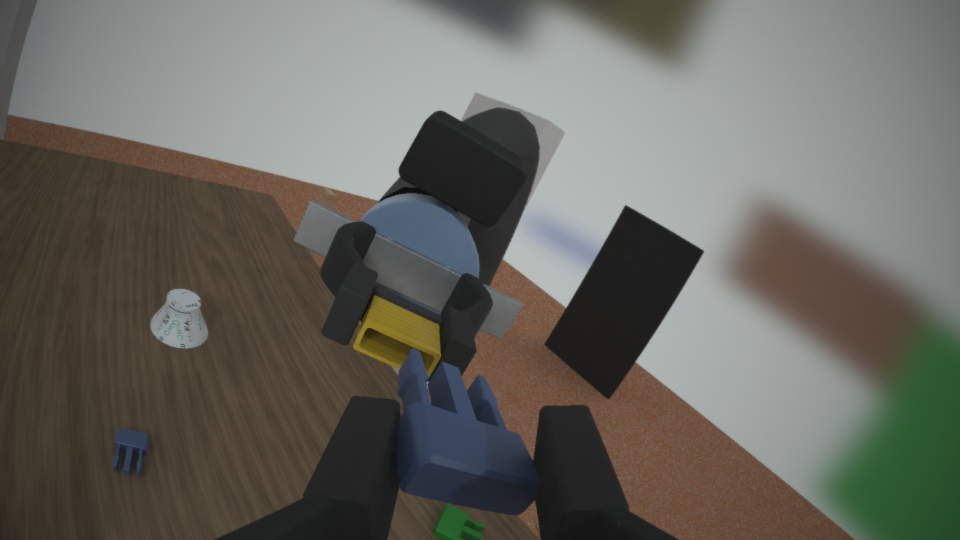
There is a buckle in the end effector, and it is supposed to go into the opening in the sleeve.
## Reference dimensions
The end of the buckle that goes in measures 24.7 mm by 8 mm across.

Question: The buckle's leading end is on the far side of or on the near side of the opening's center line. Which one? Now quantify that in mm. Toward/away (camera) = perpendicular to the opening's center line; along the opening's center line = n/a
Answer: near side, 10.5 mm

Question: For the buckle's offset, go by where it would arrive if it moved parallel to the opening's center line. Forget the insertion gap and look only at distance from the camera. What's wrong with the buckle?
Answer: Too close to the camera.

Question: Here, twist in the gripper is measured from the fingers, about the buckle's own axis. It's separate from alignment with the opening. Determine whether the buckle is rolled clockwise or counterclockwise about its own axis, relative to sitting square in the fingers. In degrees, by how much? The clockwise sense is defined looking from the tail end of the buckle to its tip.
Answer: clockwise, 29 deg

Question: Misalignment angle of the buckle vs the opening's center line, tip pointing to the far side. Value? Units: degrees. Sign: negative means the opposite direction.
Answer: -3

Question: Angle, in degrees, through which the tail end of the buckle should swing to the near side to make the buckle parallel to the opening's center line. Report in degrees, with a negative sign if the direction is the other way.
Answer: 3

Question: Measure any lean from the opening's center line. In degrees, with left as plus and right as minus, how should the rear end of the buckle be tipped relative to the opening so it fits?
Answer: +7°

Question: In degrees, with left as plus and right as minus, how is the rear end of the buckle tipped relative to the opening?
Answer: -7°

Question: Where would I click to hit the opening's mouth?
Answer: (396, 352)

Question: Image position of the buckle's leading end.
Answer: (442, 375)

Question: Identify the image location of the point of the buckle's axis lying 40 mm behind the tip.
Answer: (476, 490)

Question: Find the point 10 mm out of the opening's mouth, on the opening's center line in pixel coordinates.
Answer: (394, 367)

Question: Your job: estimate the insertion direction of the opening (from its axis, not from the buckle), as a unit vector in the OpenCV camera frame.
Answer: [-0.11, -0.30, 0.95]

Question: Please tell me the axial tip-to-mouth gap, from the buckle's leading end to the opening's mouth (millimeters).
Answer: 30.8 mm

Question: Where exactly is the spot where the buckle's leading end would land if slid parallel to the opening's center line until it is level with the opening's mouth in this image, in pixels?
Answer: (439, 326)

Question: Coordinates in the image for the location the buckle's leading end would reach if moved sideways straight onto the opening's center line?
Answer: (389, 405)

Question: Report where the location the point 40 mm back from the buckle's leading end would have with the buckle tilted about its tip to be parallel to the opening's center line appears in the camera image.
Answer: (450, 484)
